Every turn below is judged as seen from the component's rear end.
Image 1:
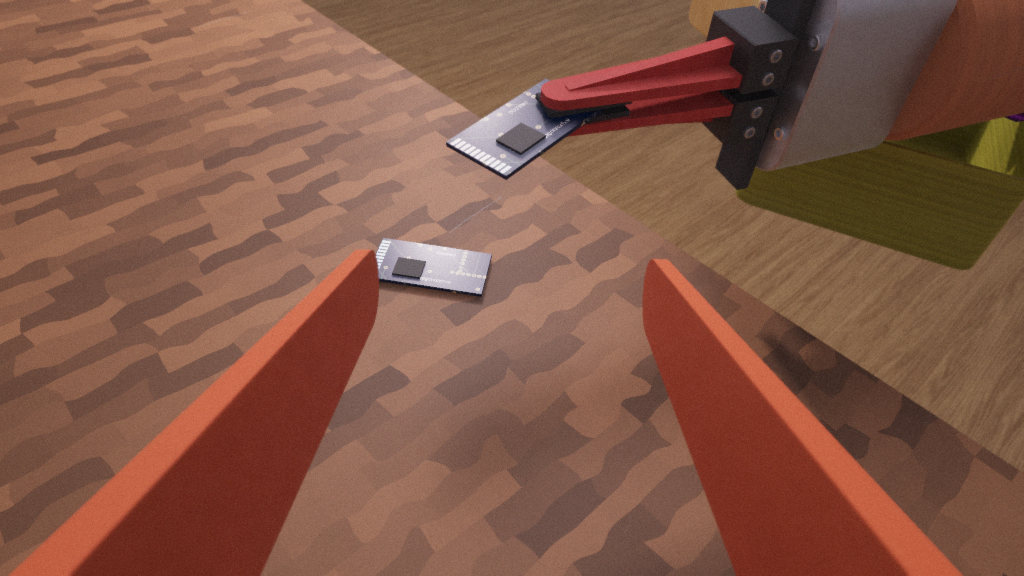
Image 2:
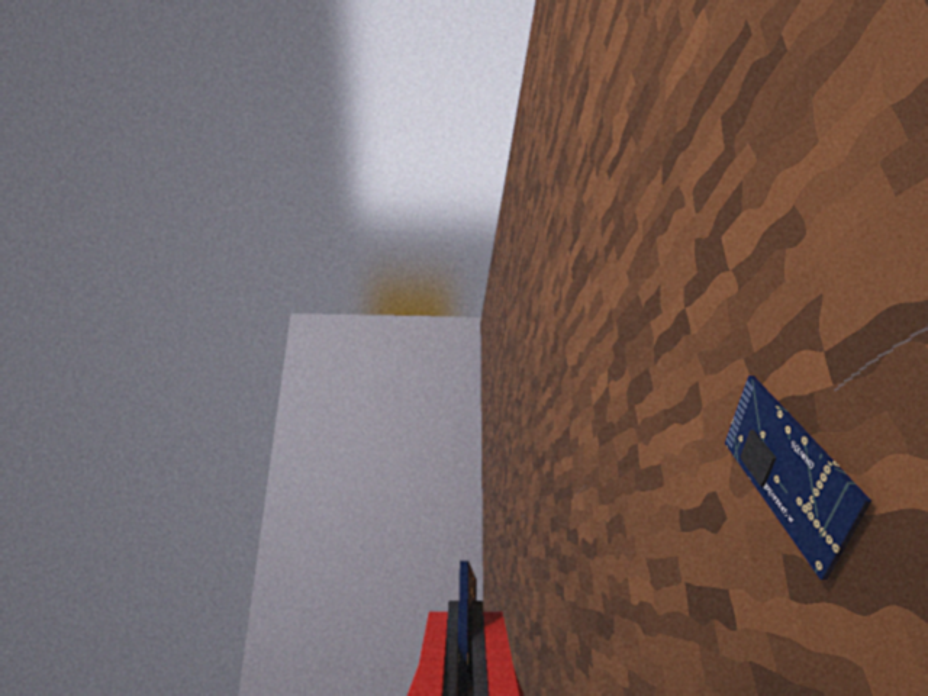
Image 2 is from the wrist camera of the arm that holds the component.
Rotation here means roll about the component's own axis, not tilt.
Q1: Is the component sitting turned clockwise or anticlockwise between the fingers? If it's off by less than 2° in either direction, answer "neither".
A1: neither

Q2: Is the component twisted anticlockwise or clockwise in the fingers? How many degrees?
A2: 1° clockwise

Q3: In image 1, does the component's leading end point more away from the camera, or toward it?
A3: toward
